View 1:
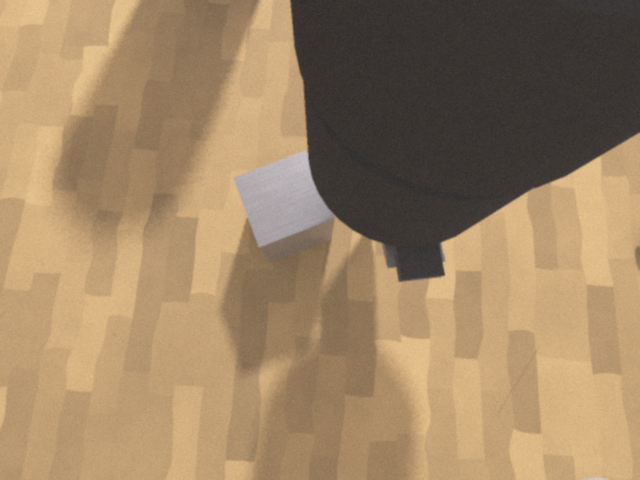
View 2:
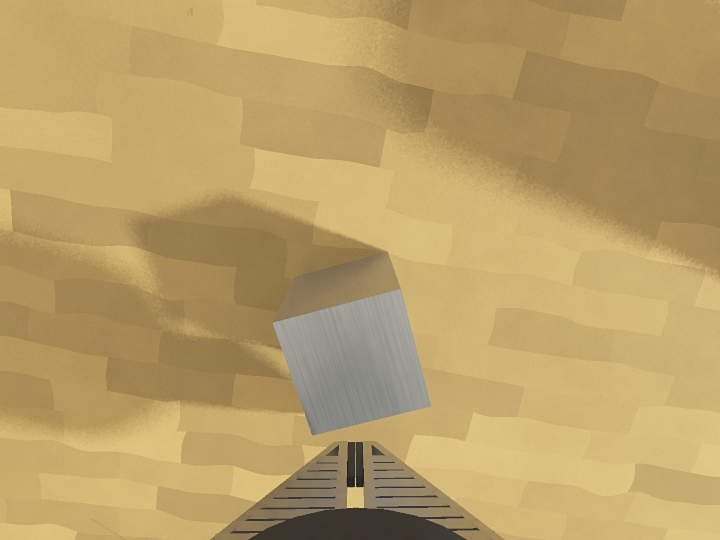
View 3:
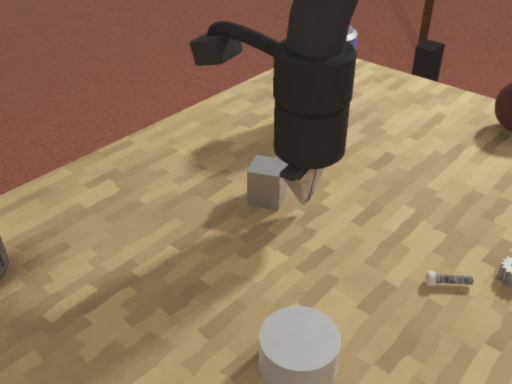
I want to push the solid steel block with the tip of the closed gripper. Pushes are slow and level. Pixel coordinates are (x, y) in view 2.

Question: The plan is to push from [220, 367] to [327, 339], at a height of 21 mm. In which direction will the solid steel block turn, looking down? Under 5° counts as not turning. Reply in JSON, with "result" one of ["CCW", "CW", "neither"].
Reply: {"result": "neither"}
